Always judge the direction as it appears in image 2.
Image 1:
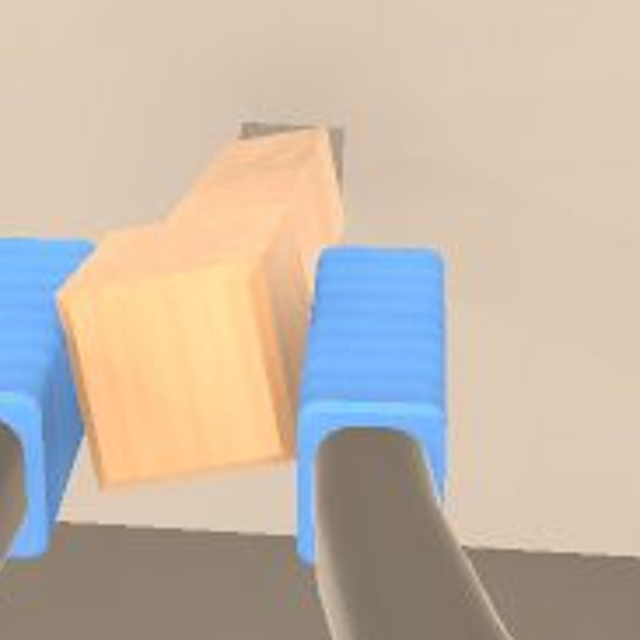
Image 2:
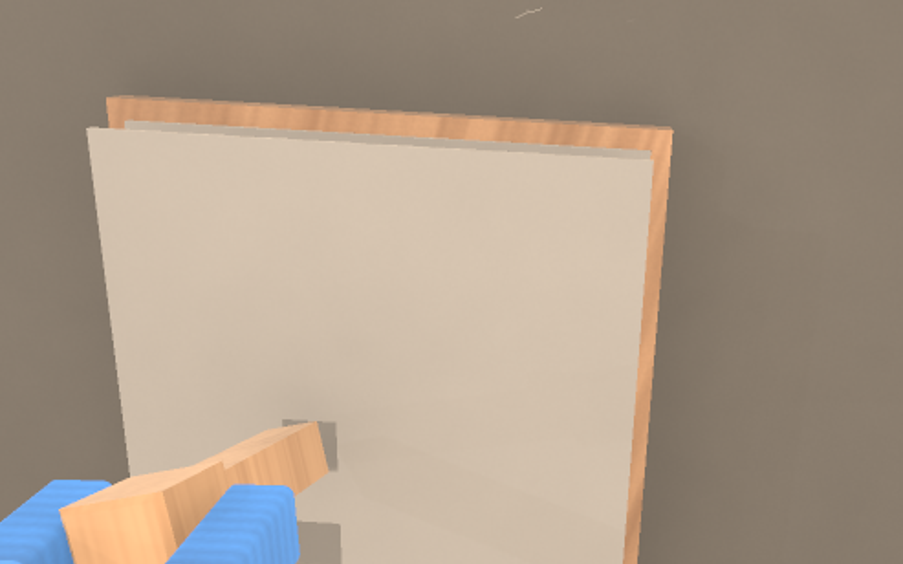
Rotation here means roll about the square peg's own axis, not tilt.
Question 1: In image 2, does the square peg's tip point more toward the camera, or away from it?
Away

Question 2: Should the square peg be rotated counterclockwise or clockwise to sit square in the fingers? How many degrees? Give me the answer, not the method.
Clockwise, 12 deg
